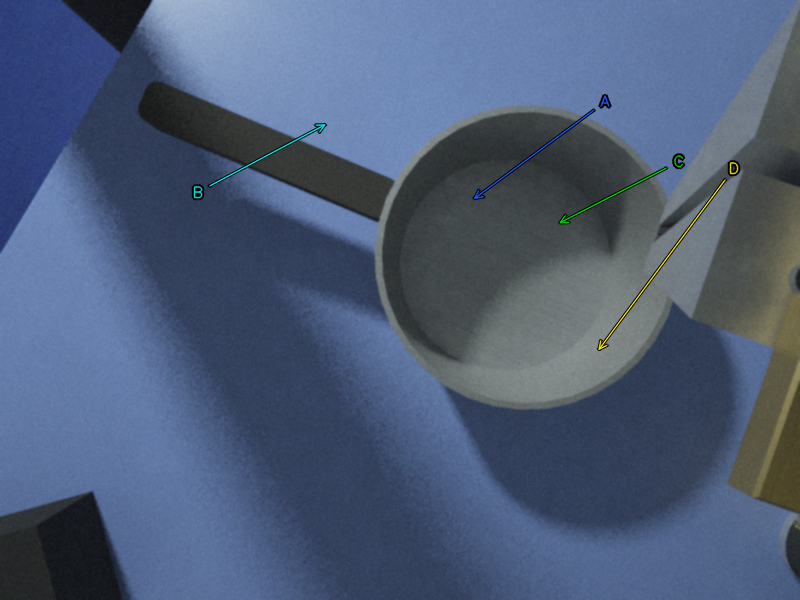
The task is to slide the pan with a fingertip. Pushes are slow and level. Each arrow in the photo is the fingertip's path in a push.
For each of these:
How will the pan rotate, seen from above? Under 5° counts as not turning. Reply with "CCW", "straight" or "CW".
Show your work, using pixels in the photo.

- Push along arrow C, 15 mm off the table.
Center of mass: (496, 256)
Path: (666, 168) to (560, 222)
Looking along the push, its line passes 1 mm right of the center of mass.
That leaves almost no lever to turn it.
Answer: straight
